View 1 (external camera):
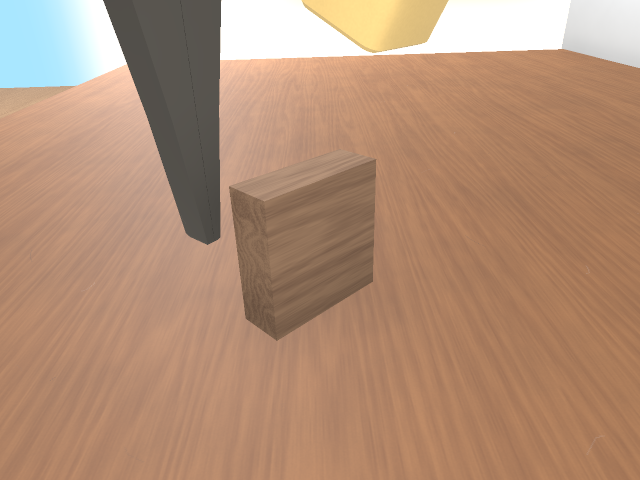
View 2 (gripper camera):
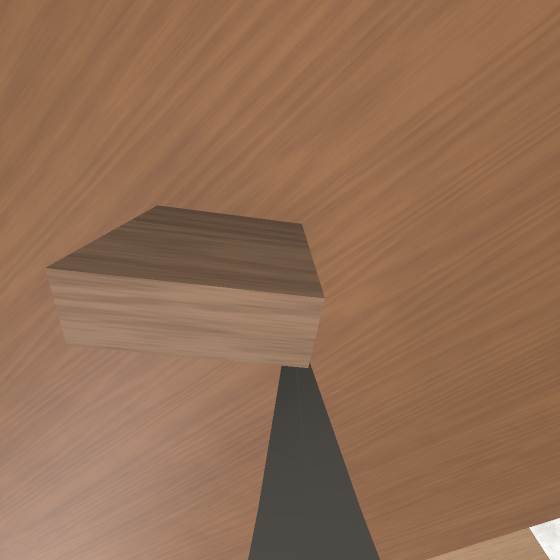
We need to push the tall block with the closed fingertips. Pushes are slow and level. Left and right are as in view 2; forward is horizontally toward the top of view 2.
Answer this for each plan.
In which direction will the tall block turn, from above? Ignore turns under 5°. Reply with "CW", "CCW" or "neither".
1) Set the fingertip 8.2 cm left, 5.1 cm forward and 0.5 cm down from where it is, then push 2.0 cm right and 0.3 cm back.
neither
